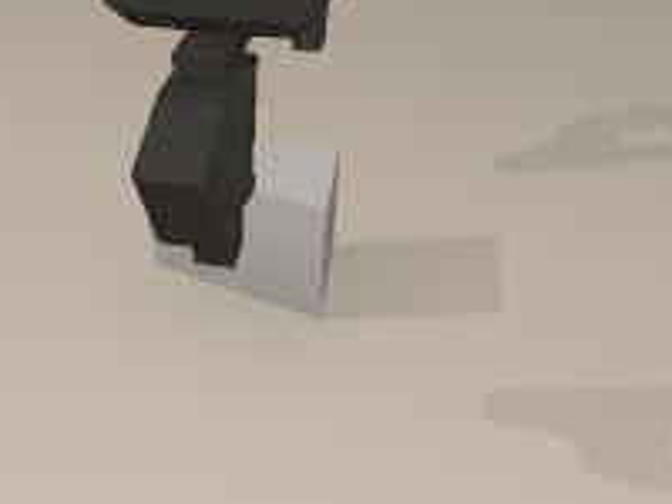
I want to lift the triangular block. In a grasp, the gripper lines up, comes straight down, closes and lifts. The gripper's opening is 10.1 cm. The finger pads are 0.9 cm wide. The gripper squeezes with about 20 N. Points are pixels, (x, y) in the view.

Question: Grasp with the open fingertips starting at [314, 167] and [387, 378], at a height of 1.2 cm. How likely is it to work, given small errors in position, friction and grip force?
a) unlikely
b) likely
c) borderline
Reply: c
